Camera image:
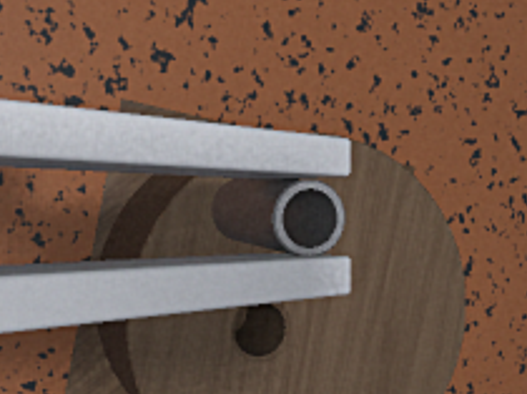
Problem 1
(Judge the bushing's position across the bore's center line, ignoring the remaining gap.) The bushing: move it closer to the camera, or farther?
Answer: Farther
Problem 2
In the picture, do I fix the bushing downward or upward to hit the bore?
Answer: Fix it downward in the picture.
